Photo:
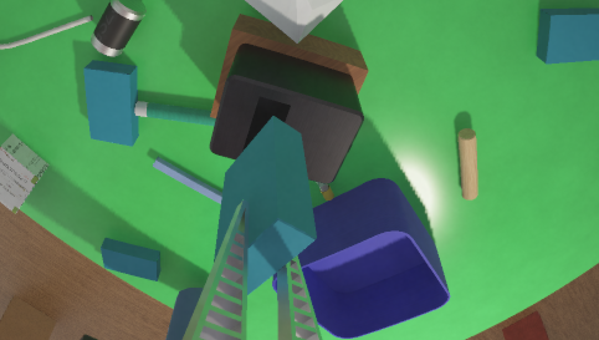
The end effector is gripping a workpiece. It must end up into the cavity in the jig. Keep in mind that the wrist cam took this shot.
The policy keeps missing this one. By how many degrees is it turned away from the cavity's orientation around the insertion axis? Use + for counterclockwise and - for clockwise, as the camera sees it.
-20°
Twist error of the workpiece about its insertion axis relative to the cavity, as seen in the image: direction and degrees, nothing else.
clockwise 20°
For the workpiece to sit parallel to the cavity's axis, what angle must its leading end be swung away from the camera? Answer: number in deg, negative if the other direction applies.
-3
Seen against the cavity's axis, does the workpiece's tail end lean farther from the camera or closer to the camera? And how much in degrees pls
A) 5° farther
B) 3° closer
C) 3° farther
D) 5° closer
B
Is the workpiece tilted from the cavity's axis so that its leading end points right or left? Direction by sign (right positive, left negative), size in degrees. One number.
-4
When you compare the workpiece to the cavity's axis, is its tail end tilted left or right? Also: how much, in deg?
right, 4°
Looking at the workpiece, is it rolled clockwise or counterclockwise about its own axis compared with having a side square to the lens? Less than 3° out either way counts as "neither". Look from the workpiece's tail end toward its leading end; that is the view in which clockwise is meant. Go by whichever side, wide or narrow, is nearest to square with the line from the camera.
clockwise
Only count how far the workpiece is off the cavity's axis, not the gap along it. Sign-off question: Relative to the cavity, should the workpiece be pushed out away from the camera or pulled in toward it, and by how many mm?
Out away from the camera, 6.7 mm
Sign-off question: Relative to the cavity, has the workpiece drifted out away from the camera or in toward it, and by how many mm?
In toward the camera, 6.7 mm
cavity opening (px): (264, 132)
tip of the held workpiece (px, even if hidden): (261, 153)
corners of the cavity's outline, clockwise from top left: (259, 96), (291, 105), (269, 164), (240, 156)
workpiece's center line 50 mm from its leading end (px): (261, 215)
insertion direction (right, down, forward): [0.07, -0.55, 0.83]
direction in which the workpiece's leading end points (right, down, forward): [0.00, -0.52, 0.85]
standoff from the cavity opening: 31.8 mm
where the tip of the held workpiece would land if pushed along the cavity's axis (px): (265, 123)
